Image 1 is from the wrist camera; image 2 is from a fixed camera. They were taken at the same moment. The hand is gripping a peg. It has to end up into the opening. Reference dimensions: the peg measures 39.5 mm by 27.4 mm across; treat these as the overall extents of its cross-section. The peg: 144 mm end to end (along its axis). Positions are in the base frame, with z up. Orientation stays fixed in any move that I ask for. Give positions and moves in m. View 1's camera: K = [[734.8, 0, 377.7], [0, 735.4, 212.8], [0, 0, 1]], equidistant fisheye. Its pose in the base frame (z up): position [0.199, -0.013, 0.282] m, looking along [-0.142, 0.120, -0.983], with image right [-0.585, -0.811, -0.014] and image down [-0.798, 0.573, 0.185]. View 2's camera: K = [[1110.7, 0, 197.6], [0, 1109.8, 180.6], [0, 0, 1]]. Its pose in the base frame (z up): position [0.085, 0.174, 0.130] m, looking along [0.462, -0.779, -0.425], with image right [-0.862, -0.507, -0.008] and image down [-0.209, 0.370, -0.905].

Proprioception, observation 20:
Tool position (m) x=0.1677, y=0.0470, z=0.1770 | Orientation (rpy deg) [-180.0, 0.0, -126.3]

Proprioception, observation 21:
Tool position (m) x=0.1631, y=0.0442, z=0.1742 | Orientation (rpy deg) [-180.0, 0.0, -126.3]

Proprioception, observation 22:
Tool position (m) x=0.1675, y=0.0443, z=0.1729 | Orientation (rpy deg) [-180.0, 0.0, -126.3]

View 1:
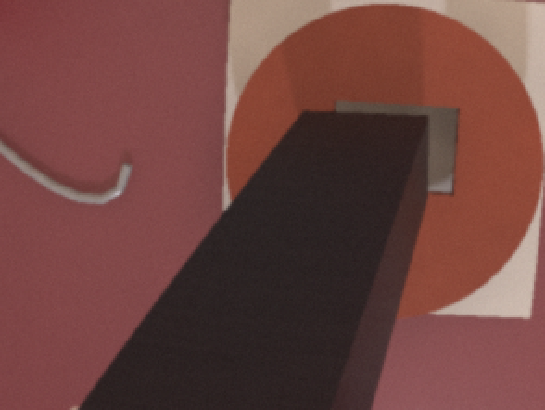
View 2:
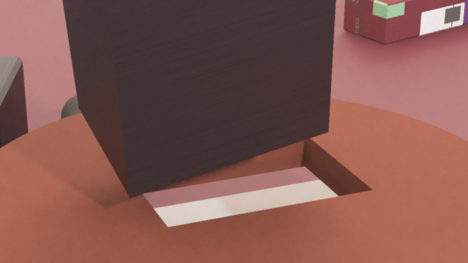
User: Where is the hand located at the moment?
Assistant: x=0.1675, y=0.0443, z=0.1729

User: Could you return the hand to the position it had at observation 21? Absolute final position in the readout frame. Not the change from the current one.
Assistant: x=0.1631, y=0.0442, z=0.1742

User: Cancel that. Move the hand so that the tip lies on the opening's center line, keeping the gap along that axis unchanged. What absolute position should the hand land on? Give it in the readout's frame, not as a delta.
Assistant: x=0.1623, y=0.0371, z=0.1729
